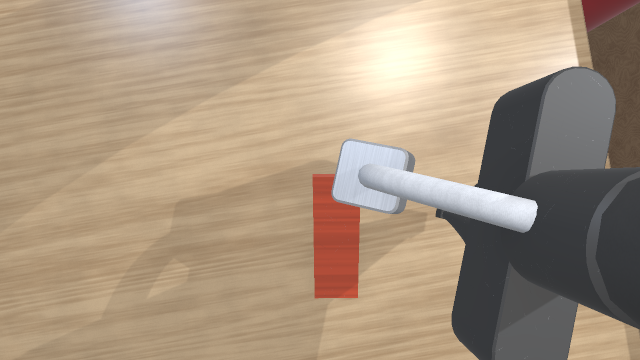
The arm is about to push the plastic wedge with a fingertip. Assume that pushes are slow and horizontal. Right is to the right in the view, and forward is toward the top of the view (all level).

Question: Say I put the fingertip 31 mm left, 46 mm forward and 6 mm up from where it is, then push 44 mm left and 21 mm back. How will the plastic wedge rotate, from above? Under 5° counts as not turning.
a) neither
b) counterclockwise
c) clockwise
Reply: b
